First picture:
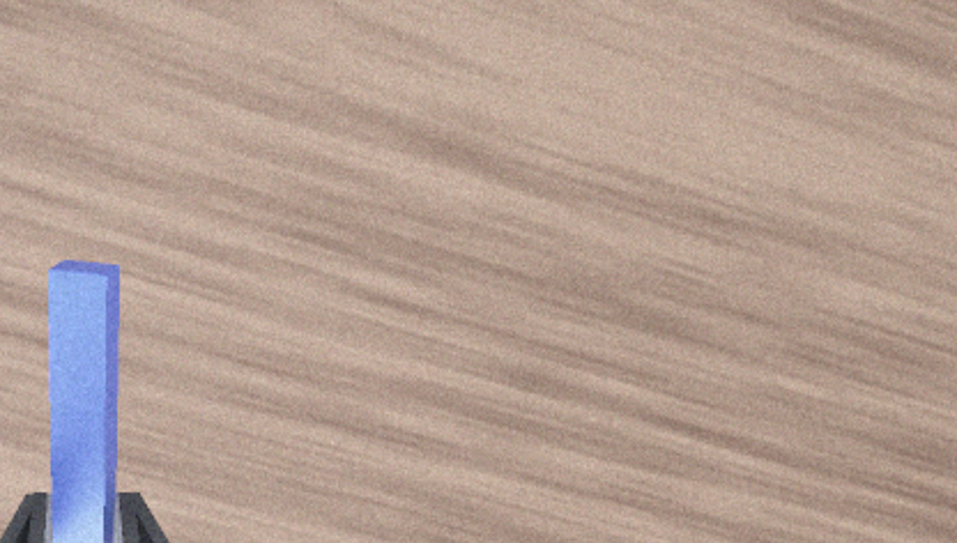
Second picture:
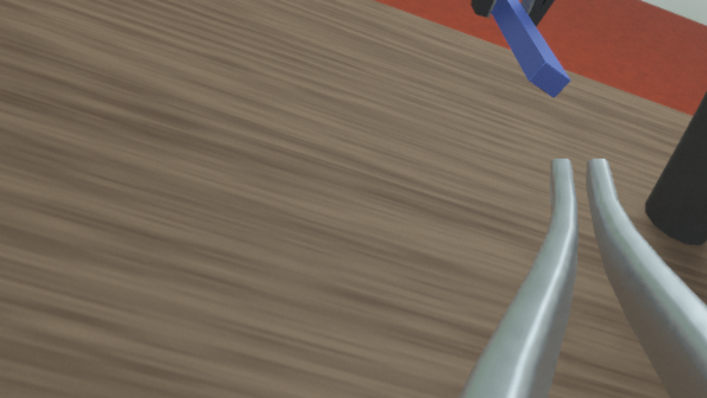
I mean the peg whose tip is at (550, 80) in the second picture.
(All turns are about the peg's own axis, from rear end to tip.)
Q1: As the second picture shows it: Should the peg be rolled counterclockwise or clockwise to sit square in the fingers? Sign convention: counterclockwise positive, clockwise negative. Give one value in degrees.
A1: 21

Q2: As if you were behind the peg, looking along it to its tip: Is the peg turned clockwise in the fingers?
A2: no
